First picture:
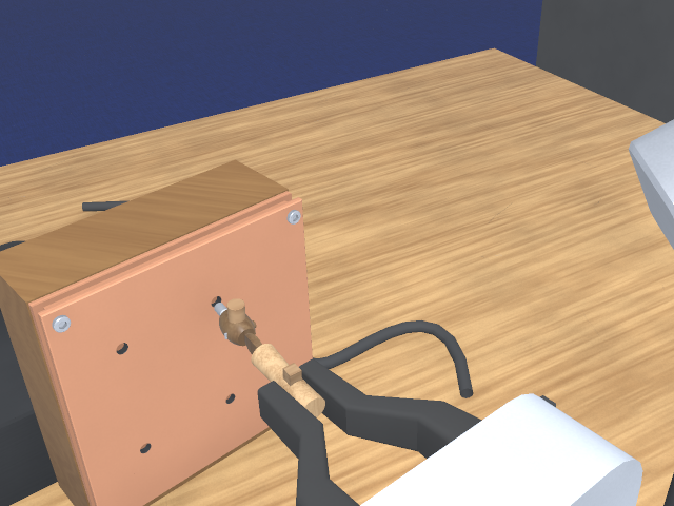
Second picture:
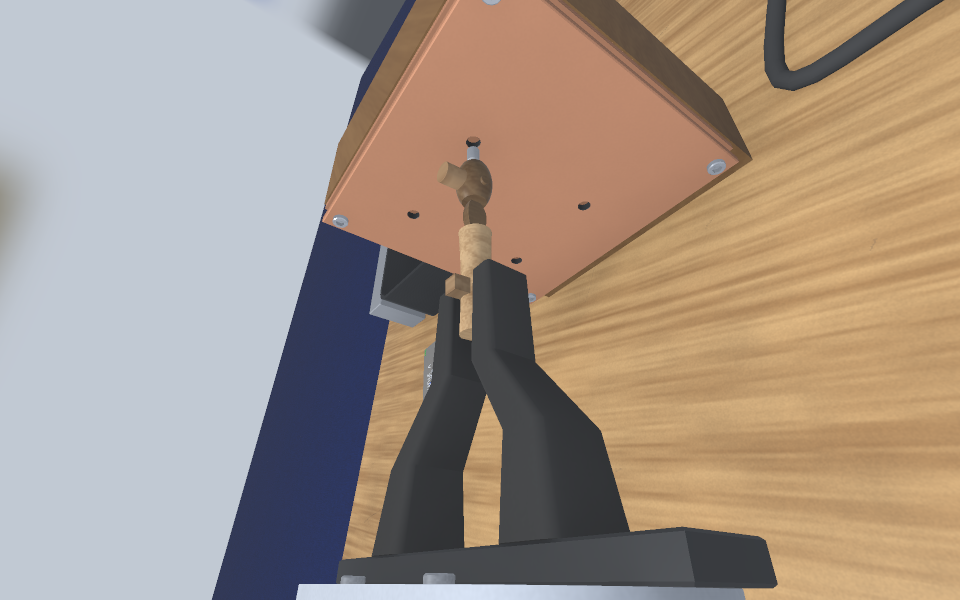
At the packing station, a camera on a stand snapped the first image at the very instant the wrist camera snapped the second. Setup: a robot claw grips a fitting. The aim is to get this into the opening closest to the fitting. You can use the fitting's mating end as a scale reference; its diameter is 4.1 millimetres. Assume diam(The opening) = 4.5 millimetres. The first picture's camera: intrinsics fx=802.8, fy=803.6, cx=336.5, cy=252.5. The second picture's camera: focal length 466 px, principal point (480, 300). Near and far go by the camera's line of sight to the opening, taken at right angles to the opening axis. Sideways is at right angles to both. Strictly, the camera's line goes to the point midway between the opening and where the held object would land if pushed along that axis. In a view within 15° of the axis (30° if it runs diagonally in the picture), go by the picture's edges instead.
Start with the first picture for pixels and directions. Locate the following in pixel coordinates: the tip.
(218, 306)
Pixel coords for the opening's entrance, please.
(216, 301)
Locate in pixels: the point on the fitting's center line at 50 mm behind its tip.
(290, 384)
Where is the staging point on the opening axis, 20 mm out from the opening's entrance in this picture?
(246, 325)
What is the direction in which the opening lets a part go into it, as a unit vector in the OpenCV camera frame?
[-0.66, -0.39, 0.64]
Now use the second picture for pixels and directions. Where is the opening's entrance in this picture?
(473, 142)
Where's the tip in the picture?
(473, 150)
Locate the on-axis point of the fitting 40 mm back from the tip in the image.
(475, 256)
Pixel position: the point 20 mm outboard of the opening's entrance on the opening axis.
(473, 185)
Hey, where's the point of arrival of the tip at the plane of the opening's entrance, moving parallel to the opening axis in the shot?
(473, 145)
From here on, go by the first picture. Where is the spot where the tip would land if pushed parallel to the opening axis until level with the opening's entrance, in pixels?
(214, 303)
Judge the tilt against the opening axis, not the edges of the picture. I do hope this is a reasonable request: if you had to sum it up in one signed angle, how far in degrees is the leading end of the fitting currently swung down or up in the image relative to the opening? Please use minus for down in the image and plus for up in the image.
+7°
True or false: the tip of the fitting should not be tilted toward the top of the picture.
True
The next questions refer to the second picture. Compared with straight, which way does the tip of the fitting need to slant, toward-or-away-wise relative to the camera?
Away from the camera
